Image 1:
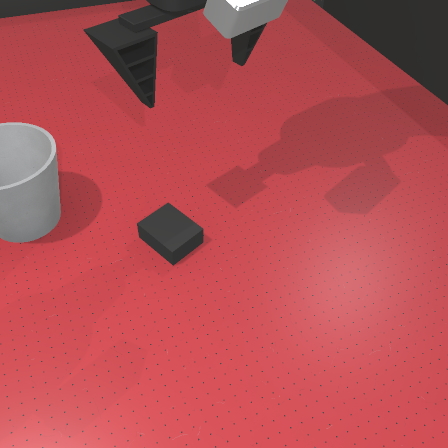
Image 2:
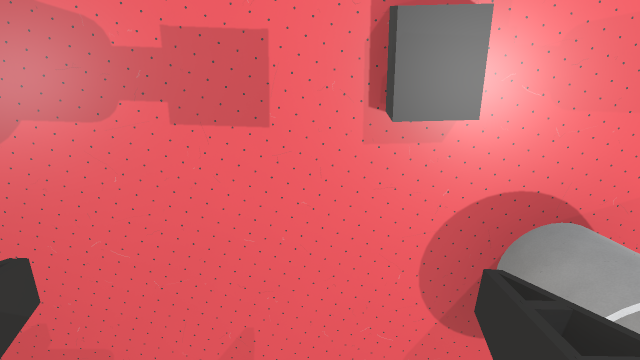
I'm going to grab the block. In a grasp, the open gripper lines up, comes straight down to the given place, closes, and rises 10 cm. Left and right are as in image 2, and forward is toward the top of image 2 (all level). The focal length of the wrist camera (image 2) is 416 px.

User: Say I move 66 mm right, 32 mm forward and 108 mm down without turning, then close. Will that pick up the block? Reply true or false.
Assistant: true

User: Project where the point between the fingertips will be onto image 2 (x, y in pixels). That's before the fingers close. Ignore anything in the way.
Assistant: (441, 66)

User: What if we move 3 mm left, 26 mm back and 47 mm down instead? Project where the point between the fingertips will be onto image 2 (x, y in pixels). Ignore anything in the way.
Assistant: (271, 263)

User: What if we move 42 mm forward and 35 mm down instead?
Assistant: (265, 62)

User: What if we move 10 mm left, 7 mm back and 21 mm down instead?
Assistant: (232, 257)

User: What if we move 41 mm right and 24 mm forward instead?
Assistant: (465, 179)

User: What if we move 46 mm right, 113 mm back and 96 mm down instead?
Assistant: (381, 350)
